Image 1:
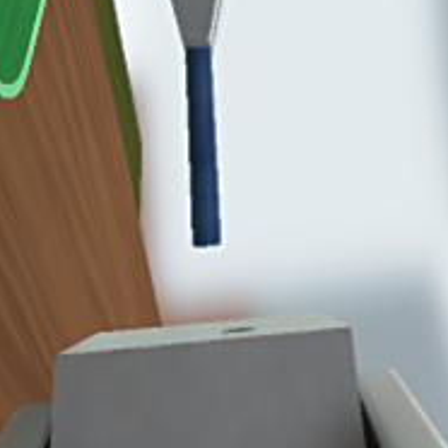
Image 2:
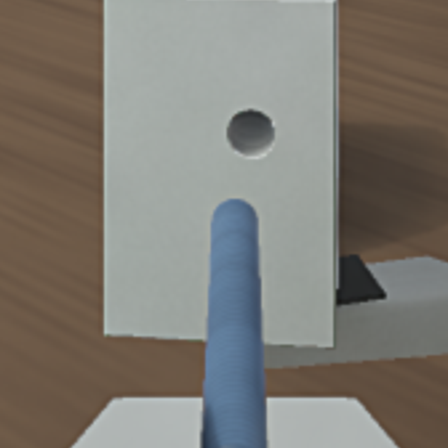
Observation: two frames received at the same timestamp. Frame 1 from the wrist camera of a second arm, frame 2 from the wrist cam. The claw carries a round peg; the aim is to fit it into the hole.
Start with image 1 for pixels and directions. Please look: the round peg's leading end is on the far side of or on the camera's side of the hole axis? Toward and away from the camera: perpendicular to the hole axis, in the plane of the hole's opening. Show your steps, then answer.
Image 1: tip at (207, 246), hole at (236, 330)
Image 2: tip at (234, 219), hole at (251, 134)
Let g be the gap along the axis, d the offset away from image 1's camera, and s the offset to the right in image 1
s ≈ -3.6 mm
In image 1 it looks 11.3 mm out along the axis: 1.0 g + 0.1 d = 11.3
In image 2 it looks 0.1 mm across the axis (right is positive): -0.98 d - 0.21 s = 0.1
Solving: g = 11.2 mm, d = 0.7 mm
Answer: Far side

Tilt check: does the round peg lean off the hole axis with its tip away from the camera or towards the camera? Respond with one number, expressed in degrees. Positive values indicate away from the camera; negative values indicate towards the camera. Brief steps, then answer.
Tip at (207, 246)
20 mm back along its center line: (201, 109)
If it were straight, that would be at (201, 112)
The difference has a component of 3.1 px towards the camera
At about 1.58 px/mm, that's 3.1 / 1.58 = 2.0 mm
Its rear end leans asin(2.0 / 20) = 6° that way, so its tip points away from the camera
Answer: +6

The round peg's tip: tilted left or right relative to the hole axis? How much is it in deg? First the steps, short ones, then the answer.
Tip at (207, 246)
20 mm back along its center line: (201, 109)
If it were straight, that would be at (201, 112)
The difference has a component of 0.2 px right
At about 6.48 px/mm, that's 0.2 / 6.48 = 0.0 mm
Its rear end leans asin(0.0 / 20) = 0° that way
Answer: 0 degrees

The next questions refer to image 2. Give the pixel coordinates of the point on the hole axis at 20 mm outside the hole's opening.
(232, 227)

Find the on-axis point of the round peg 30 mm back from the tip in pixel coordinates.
(234, 427)

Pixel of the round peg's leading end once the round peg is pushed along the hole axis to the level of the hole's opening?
(245, 168)

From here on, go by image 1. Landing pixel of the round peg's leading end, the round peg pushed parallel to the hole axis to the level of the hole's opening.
(210, 332)
